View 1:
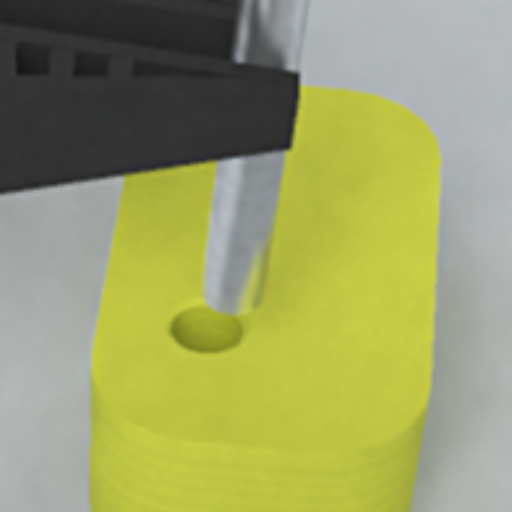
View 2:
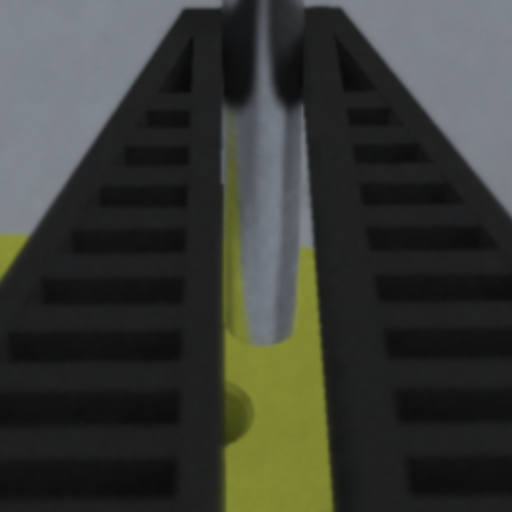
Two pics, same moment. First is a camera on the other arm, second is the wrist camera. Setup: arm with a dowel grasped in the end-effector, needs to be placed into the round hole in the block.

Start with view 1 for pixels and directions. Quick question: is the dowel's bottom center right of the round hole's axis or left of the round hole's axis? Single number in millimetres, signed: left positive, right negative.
-2.5
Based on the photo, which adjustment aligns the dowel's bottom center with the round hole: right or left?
Left
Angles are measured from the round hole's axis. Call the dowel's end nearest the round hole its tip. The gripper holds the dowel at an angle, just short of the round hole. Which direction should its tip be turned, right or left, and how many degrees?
Right, 2.9 degrees
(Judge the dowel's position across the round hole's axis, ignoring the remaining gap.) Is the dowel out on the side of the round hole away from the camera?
No
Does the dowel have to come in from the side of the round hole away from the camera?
No
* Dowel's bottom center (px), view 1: x=232, y=293
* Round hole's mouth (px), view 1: x=206, y=325
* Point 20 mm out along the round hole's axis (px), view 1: x=216, y=180
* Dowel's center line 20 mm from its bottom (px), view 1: x=253, y=141
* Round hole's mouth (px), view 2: x=205, y=413
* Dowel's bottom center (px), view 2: x=261, y=321
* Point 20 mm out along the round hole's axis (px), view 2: x=199, y=250
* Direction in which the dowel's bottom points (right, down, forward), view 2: [0.01, 0.85, 0.53]
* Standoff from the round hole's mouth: 9.4 mm
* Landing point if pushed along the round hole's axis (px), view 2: x=261, y=394
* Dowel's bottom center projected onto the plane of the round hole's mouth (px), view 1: x=227, y=359
